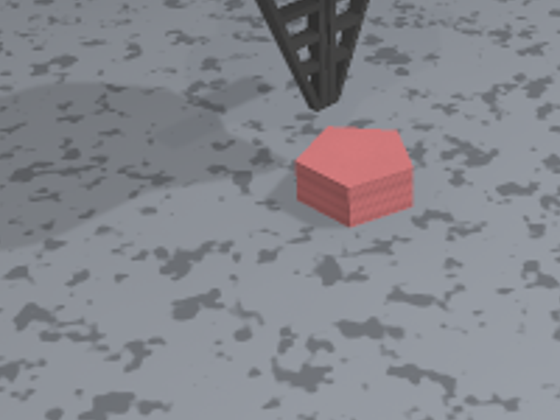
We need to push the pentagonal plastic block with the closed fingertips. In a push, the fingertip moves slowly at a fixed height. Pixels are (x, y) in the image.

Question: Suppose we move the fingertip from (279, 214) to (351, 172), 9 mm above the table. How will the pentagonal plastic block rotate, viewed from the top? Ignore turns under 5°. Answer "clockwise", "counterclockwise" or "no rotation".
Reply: no rotation
